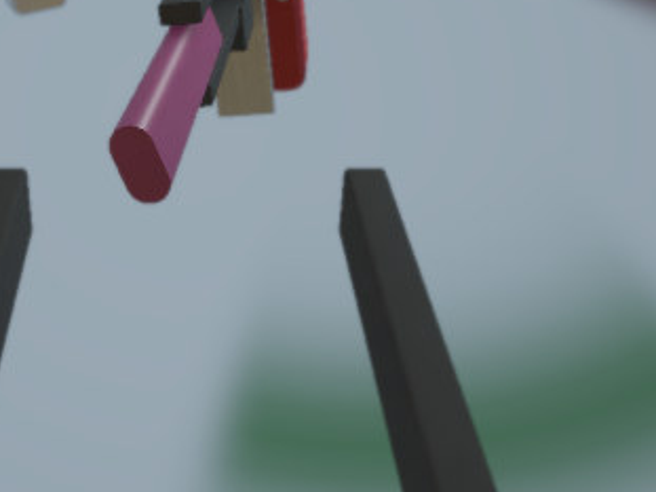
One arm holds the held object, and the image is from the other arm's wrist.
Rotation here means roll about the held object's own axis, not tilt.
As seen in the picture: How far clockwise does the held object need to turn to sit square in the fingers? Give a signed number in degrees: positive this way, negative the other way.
15
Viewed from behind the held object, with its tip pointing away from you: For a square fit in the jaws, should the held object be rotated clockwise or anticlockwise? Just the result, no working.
anticlockwise
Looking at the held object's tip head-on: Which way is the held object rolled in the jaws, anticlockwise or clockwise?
anticlockwise
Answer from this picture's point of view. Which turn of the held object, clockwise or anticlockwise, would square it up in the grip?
clockwise
